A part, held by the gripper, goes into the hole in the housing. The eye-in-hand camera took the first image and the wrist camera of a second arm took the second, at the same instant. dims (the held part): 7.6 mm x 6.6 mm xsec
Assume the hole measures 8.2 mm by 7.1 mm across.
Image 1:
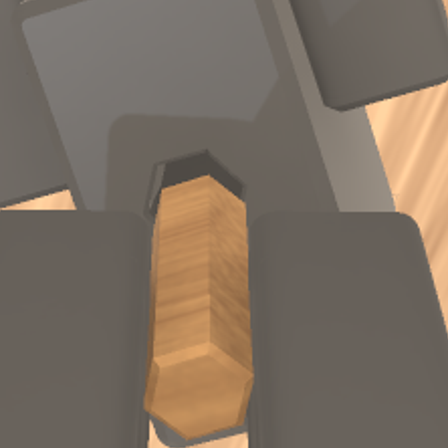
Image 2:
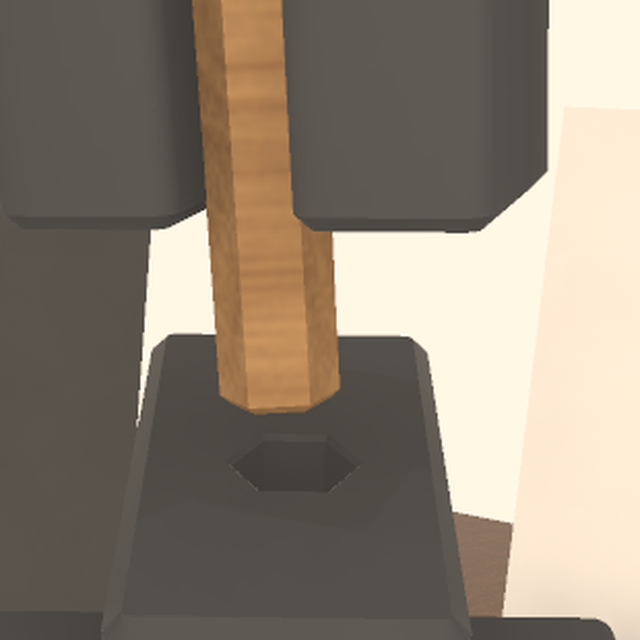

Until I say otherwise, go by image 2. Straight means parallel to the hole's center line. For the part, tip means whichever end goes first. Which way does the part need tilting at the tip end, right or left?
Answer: Left
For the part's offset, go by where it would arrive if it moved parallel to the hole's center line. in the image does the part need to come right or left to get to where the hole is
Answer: right
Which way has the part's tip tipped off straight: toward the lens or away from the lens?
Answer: Toward the lens, by 9.9°.
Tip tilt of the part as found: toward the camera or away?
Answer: As found, the tip is tilted 9.9° toward the camera.
